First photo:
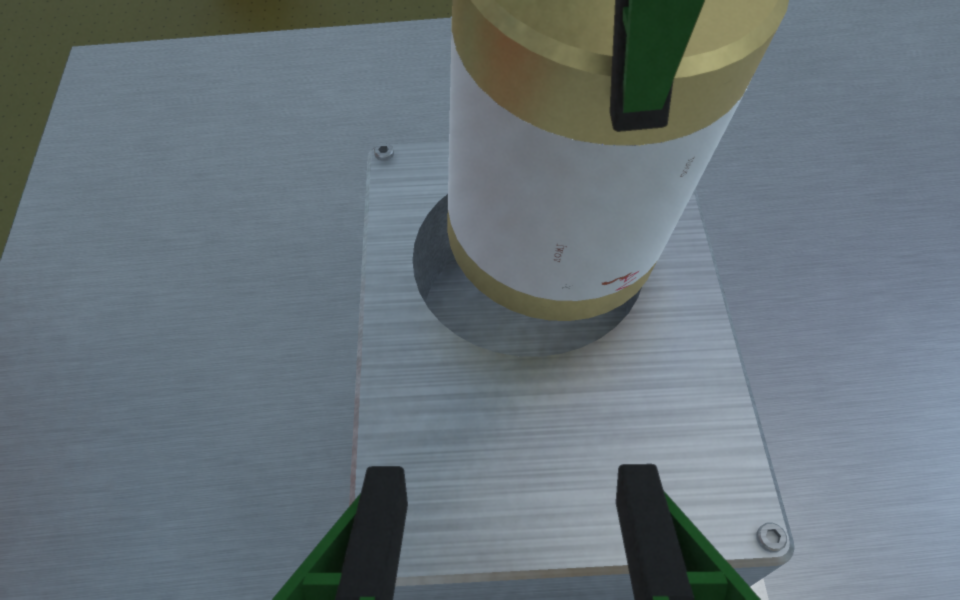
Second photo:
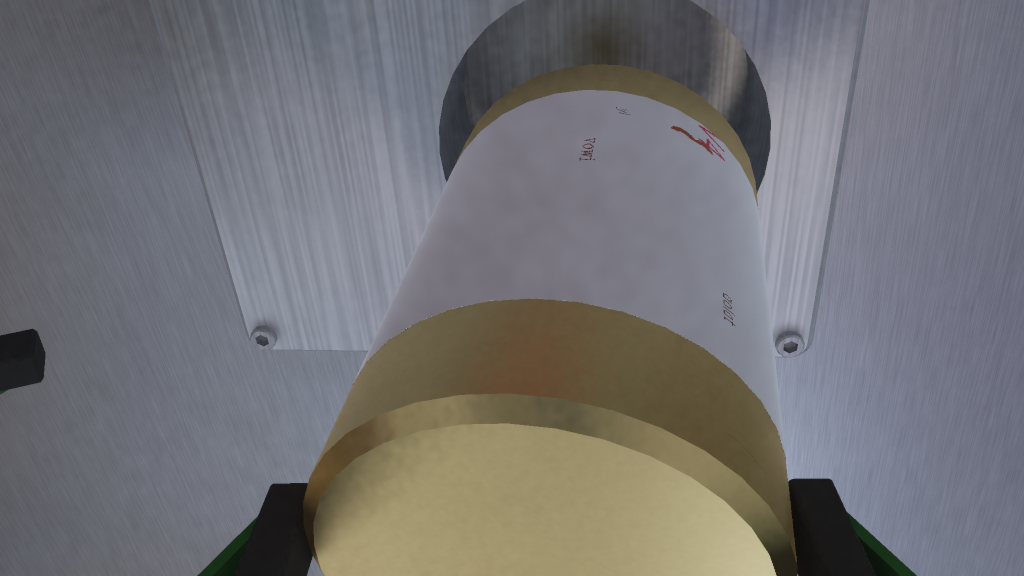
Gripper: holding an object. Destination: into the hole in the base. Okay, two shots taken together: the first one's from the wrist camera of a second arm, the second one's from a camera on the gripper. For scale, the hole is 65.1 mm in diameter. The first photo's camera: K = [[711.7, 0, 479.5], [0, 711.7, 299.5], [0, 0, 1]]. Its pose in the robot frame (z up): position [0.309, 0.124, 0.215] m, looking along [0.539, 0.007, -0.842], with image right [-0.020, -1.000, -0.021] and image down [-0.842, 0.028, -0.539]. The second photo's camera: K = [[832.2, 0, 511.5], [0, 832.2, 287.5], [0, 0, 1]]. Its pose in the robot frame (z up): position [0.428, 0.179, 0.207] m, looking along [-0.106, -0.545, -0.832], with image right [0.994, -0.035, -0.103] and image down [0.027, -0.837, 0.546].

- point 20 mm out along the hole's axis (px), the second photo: (599, 196)
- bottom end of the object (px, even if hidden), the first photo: (552, 230)
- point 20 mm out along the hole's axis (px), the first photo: (531, 207)
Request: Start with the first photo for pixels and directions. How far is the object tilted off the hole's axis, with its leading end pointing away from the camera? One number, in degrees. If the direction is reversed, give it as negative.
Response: 4
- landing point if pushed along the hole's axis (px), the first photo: (550, 252)
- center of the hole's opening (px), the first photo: (528, 254)
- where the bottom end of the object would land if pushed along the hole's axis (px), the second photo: (602, 179)
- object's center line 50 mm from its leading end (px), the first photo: (586, 94)
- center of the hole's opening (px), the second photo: (601, 150)
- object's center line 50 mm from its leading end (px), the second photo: (571, 380)
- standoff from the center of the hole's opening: 9.8 mm
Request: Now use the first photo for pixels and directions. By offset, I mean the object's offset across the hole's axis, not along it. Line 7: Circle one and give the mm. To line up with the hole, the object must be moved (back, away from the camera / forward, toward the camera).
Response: Forward, toward the camera, 1.3 mm
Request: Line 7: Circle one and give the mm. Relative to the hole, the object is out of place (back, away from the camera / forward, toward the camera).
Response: Back, away from the camera, 1.3 mm
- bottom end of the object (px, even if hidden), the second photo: (602, 201)
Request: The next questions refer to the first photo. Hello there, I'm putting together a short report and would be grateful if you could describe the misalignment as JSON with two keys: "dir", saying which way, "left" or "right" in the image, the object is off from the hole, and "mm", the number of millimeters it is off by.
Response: {"dir": "right", "mm": 6.1}
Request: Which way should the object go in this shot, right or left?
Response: It should go left.
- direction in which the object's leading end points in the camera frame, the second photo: [0.17, -0.60, 0.78]
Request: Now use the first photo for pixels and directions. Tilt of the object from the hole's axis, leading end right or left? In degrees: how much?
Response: left, 5°
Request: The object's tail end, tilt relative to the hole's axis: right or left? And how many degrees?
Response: right, 5°
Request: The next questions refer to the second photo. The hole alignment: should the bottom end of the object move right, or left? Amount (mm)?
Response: left, 0.5 mm
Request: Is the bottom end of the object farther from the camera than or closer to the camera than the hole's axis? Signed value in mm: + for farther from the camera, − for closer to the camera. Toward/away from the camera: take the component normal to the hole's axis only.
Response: 6.2
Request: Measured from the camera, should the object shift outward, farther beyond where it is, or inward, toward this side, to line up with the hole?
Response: Inward
